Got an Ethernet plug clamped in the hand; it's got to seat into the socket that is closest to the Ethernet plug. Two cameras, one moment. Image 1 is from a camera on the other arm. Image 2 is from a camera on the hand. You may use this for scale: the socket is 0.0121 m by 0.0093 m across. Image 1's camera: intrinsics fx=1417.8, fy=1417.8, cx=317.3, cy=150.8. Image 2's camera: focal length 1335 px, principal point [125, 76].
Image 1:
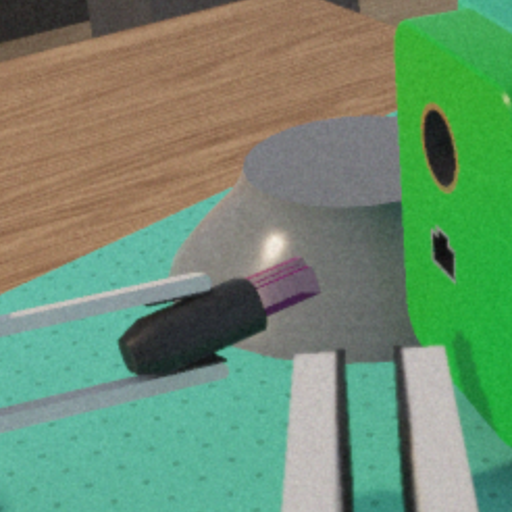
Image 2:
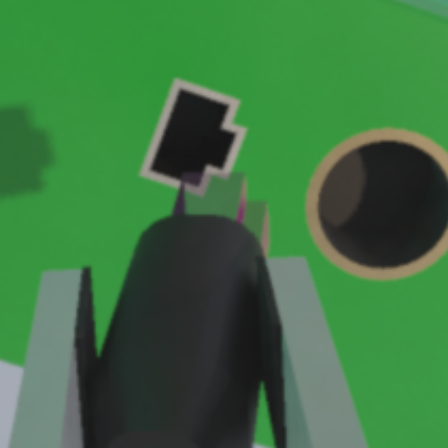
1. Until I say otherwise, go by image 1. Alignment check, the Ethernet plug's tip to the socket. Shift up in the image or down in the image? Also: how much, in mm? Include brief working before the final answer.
Tip at [307, 278], socket at [443, 255]
Gap along the axis ≈ 33.8 mm
Pushed straight in, it lands at [441, 248]
Its miss has a component of 8.0 px up in the image
Scale that way ≈ 4.23 px/mm
Offset = 8.0 / 4.23 = 1.9 mm
Answer: 1.9 mm down

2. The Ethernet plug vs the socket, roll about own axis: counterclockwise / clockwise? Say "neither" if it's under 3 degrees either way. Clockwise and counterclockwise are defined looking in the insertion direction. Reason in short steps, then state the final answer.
Across its tip, its midline runs from [301, 260] to [314, 296]
Matched to the socket, that would run from [304, 262] to [310, 294]
So it's rolled about 23° counterclockwise
Answer: counterclockwise

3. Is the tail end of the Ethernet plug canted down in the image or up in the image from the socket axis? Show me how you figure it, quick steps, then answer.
Tip at [307, 278]
30 mm back along its center line: [191, 328]
If it were straight, that would be at [181, 307]
The difference has a component of 23.1 px down in the image
At about 4.48 px/mm, that's 23.1 / 4.48 = 5.2 mm
Its tail end leans asin(5.2 / 30) = 10° that way, so its tip points up in the image
Answer: down

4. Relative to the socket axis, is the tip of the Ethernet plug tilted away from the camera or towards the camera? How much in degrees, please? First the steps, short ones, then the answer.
If it were straight, the Ethernet plug would be seen about 75° from end-on
It's seen about 70° from end-on
Its tail end leans 75 - 70 = 5° towards the camera, so its tip points away from the camera
Answer: 5 degrees away

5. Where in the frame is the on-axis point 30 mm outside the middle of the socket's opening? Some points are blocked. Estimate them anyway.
[324, 283]

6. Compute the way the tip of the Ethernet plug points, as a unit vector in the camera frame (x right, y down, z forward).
[0.86, -0.34, 0.39]

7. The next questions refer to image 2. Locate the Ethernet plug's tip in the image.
[217, 220]

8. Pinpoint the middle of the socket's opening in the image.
[189, 137]

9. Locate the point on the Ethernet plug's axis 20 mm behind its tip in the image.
[196, 316]

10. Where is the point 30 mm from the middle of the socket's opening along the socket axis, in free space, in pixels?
[198, 211]

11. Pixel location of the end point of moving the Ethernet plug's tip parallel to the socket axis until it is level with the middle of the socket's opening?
[203, 136]

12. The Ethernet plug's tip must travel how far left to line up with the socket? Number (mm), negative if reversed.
1.9
